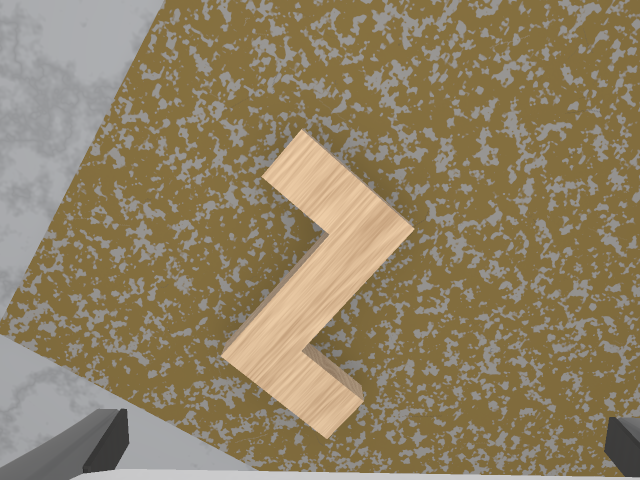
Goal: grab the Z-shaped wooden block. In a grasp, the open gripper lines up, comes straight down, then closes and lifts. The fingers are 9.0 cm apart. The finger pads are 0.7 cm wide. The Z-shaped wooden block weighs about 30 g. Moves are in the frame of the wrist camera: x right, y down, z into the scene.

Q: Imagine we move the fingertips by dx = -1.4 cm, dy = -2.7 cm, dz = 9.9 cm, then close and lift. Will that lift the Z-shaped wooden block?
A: No.

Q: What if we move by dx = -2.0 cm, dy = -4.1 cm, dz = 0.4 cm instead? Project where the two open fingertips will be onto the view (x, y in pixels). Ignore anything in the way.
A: (31, 207) and (491, 216)

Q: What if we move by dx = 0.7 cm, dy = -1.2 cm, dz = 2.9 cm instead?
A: (198, 336) and (574, 342)
